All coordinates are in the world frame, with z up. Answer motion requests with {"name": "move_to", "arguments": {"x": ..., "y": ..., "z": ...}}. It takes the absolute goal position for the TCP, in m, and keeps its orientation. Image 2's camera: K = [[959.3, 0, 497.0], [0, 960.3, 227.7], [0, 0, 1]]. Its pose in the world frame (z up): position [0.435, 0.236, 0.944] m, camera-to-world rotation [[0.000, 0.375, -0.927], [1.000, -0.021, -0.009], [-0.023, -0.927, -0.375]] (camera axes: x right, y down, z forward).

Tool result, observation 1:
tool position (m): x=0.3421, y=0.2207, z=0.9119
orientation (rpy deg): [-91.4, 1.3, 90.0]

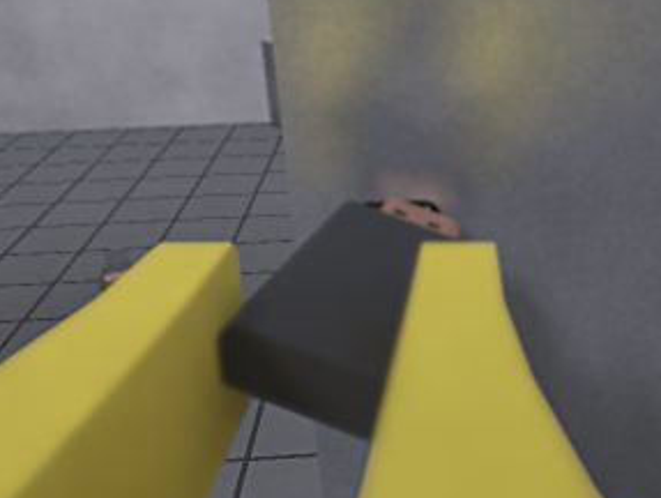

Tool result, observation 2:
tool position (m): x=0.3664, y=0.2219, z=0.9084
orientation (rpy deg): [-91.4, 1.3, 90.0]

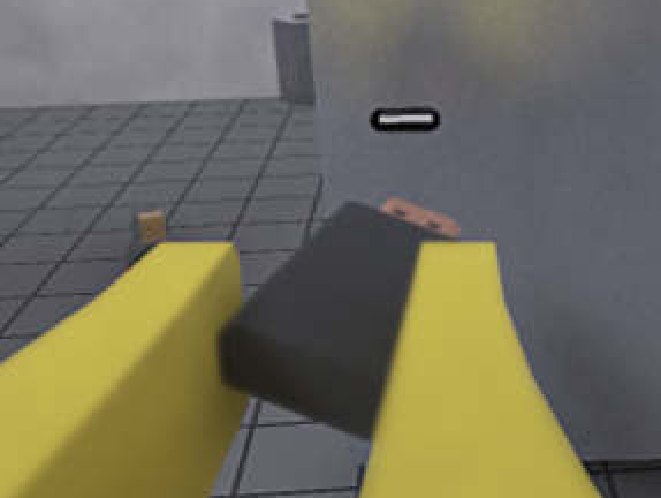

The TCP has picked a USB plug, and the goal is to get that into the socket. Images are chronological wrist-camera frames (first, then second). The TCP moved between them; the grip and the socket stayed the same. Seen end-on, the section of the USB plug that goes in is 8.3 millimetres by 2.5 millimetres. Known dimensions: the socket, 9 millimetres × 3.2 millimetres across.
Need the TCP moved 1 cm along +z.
{"name": "move_to", "arguments": {"x": 0.3664, "y": 0.2219, "z": 0.9184}}

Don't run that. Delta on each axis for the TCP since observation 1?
x=0.0243, y=0.0012, z=-0.0035
